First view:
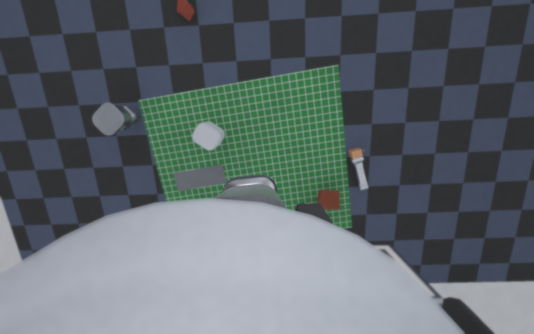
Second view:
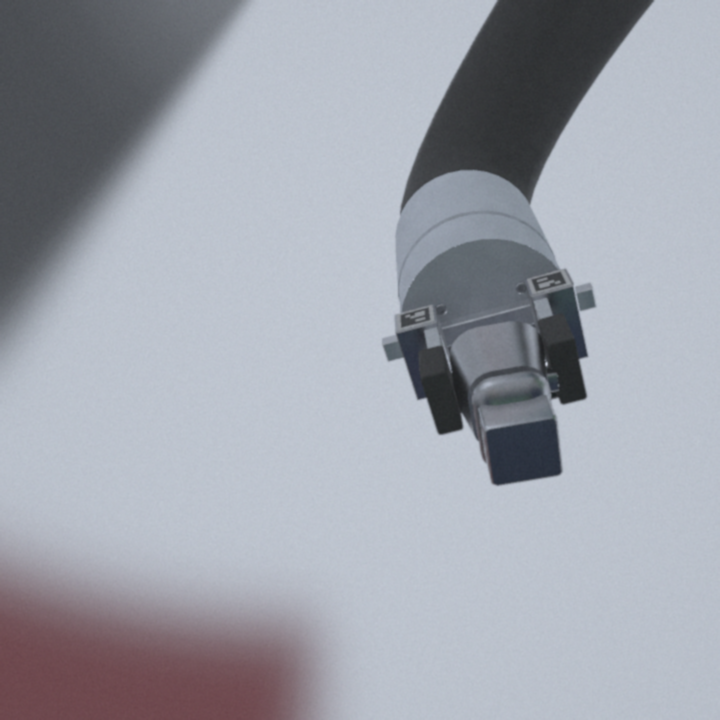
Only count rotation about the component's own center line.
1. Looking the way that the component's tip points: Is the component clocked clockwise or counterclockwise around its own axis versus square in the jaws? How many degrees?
counterclockwise, 6 degrees
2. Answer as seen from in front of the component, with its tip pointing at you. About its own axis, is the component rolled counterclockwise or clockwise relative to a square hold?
clockwise
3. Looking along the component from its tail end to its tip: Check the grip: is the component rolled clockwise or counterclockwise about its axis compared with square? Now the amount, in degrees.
counterclockwise, 6 degrees
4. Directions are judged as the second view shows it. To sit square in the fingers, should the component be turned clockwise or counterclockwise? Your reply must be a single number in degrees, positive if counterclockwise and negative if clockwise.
6
